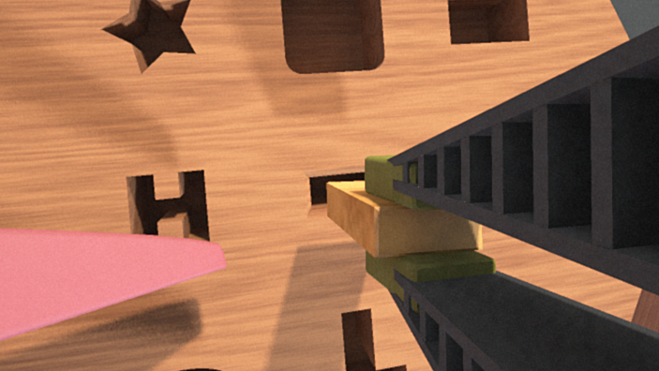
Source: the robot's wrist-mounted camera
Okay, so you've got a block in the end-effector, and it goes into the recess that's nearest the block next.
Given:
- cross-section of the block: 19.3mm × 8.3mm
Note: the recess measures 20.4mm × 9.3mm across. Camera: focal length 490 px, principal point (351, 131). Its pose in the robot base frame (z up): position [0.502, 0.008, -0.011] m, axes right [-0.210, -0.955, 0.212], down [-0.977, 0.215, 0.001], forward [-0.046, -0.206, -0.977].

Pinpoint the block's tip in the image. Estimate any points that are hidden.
(364, 197)
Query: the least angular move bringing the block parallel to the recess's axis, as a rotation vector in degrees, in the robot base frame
[-1, 0, 0]
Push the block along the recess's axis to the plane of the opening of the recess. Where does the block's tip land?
(351, 190)
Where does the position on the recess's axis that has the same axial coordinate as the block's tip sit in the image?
(359, 197)
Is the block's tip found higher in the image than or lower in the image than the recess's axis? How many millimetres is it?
higher, 0.1 mm
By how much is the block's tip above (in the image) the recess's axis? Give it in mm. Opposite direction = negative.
0.1
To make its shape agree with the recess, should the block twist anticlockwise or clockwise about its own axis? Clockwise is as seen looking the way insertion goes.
anticlockwise
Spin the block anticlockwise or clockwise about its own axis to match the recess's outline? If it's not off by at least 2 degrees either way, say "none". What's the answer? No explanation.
anticlockwise
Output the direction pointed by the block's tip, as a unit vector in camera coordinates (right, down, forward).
[-0.23, 0.01, 0.97]
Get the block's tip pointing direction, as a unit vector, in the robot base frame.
[0.00, 0.02, -1.00]
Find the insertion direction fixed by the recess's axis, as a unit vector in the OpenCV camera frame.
[-0.21, 0.00, 0.98]
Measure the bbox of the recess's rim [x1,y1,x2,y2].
[309, 170, 382, 211]
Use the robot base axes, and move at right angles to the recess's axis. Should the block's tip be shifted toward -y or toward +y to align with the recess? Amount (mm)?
+y, 1.3 mm
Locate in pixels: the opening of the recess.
(346, 190)
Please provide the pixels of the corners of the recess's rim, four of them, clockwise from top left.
(309, 177), (380, 170), (382, 203), (312, 211)
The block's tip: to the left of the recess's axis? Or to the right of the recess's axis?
right
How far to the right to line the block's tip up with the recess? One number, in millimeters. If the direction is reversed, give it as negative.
-1.3
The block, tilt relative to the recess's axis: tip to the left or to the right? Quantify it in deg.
left, 1.3 degrees
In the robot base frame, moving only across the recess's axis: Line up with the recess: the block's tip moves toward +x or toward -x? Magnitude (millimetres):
+x, 0.2 mm
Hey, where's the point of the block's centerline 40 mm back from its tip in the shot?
(424, 226)
